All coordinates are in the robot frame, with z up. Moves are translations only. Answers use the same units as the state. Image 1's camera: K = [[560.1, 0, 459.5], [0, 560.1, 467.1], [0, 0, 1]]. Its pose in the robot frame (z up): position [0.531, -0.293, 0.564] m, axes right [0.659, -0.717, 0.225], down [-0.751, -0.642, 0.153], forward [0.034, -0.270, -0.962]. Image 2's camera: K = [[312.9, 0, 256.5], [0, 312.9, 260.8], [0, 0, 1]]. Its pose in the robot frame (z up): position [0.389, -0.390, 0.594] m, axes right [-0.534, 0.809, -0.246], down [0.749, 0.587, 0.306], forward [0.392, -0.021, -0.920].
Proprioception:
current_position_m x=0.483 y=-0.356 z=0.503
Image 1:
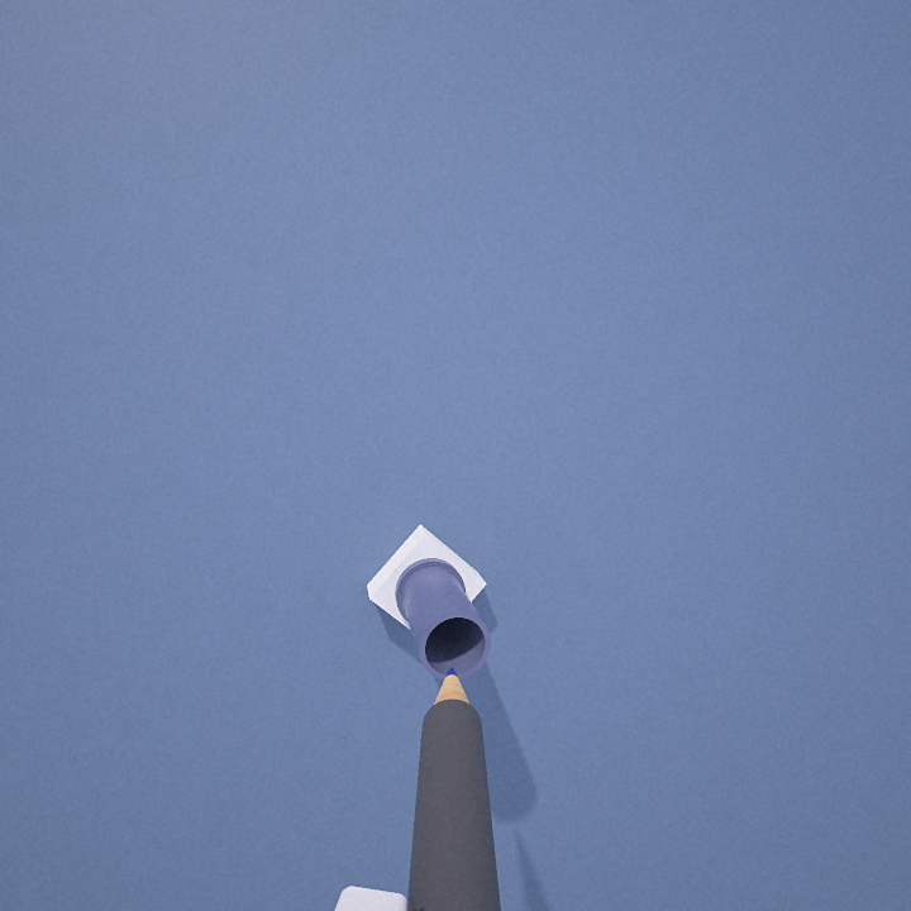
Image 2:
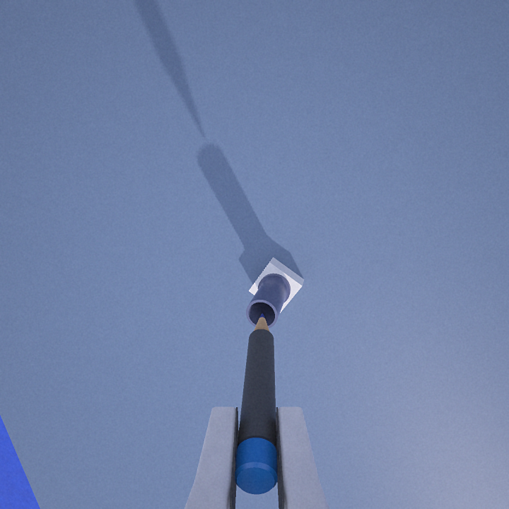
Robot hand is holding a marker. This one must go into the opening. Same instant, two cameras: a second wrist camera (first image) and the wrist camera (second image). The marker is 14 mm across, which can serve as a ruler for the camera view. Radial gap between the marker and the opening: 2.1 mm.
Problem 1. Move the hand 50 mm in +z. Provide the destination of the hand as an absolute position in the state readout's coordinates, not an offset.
x=0.483 y=-0.356 z=0.553
